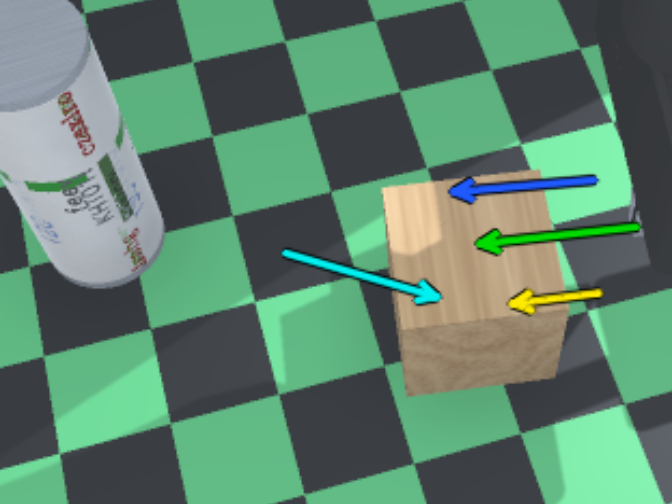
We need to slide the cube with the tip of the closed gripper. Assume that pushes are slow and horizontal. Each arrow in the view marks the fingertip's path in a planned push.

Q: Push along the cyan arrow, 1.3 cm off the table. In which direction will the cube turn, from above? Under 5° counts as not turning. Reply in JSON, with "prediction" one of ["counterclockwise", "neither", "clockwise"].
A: {"prediction": "neither"}
